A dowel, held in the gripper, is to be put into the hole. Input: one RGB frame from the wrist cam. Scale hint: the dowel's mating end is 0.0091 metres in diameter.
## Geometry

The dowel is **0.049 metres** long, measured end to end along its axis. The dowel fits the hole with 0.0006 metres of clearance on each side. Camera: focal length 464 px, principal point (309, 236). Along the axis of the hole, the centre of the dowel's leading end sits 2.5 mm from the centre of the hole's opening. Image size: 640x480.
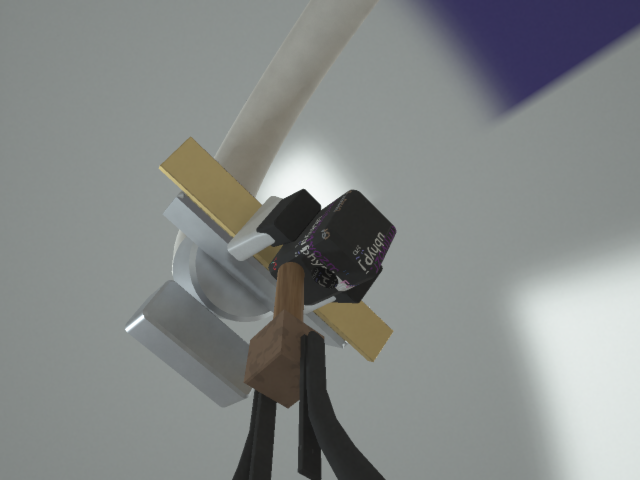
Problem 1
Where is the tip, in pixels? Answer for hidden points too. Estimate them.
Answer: (291, 271)
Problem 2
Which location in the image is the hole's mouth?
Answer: (324, 277)
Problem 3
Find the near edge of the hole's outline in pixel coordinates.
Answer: (329, 270)
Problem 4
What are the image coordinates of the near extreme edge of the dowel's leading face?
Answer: (294, 263)
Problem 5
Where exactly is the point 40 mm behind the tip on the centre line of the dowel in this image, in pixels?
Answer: (286, 356)
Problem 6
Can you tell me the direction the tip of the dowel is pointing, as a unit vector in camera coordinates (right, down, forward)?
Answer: [0.00, -0.51, 0.86]
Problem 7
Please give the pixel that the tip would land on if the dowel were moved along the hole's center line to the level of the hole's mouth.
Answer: (294, 266)
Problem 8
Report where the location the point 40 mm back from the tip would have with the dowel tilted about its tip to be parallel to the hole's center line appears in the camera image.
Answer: (228, 366)
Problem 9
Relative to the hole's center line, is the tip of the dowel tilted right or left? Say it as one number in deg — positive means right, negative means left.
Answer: -17
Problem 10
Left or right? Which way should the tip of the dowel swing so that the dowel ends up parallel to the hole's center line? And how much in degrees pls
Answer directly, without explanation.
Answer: Right, 17°
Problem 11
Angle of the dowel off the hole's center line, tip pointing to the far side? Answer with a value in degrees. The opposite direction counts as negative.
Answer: +23
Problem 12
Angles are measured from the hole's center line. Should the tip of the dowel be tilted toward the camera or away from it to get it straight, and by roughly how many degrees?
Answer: Toward the camera, 23°
